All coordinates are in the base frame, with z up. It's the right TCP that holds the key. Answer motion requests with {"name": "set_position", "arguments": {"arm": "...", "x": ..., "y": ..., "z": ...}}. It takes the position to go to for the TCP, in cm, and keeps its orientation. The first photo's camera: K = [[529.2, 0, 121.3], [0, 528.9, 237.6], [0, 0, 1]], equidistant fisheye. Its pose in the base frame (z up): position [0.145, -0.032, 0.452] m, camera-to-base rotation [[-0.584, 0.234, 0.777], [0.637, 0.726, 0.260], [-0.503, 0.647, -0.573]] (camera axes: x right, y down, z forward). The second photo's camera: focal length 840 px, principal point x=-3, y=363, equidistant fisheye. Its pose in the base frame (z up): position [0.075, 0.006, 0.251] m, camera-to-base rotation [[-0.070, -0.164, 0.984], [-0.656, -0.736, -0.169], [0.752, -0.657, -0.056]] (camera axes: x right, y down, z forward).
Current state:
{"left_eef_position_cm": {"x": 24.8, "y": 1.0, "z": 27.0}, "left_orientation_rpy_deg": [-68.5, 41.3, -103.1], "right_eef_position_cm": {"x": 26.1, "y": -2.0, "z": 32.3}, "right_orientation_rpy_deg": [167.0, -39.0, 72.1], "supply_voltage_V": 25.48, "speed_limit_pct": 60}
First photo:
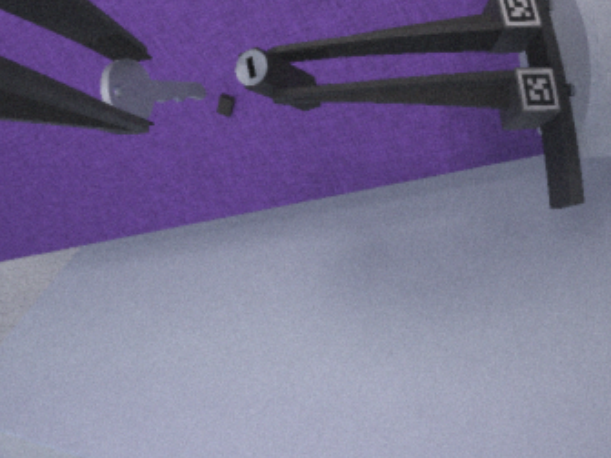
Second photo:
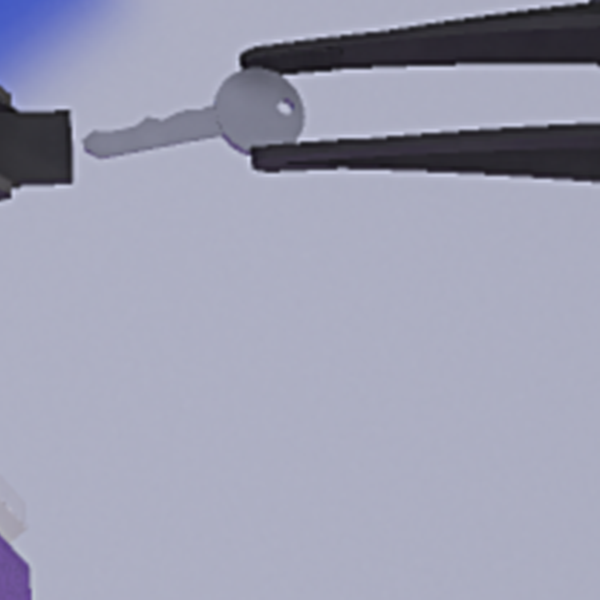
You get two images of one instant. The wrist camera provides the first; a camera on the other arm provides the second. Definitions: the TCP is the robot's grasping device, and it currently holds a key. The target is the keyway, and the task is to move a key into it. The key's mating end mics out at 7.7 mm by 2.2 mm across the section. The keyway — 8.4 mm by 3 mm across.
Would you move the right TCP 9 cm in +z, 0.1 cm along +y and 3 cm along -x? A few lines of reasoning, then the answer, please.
Now at {"x": 26.1, "y": -2.0, "z": 32.3}
Move by {"x": -3.0, "y": 0.1, "z": 9.0}
x: 26.1 - 3.0 = 23.1
y: -2.0 + 0.1 = -1.9
z: 32.3 + 9.0 = 41.3
Answer: {"name": "set_position", "arguments": {"arm": "right", "x": 23.1, "y": -1.9, "z": 41.3}}
